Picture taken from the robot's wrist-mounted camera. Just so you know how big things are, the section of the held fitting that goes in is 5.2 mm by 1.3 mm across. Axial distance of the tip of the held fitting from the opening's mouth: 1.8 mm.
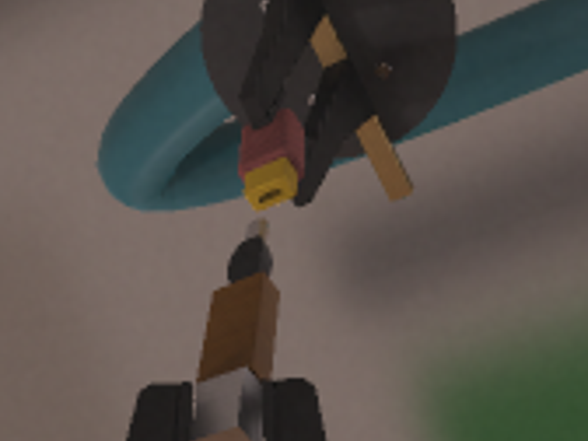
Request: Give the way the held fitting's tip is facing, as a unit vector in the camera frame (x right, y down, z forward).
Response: [0.08, -0.56, 0.82]
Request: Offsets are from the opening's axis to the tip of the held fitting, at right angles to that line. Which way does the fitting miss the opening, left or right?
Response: left
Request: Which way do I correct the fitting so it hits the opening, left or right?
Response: right
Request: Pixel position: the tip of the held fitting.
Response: (256, 221)
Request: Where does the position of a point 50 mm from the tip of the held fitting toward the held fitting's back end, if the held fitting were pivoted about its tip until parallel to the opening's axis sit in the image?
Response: (243, 426)
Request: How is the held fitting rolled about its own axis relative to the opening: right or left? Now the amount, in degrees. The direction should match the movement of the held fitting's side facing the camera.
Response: Can't tell exactly from this view: somewhere between 11° left and 27° right. A closer look or another angle would help.
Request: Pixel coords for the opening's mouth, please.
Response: (270, 195)
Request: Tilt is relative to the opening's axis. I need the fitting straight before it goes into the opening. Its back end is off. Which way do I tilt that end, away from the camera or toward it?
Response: Toward the camera.
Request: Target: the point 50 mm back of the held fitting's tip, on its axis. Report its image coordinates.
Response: (226, 432)
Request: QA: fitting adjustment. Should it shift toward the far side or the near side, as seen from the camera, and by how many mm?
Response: Near side, 5 mm
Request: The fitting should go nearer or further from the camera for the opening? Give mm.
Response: Nearer, 5 mm.
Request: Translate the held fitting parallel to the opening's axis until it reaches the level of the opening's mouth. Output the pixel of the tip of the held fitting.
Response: (256, 216)
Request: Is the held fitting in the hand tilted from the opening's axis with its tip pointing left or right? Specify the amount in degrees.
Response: right, 3°
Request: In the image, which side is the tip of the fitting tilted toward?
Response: Right
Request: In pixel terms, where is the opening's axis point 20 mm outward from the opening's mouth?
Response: (267, 262)
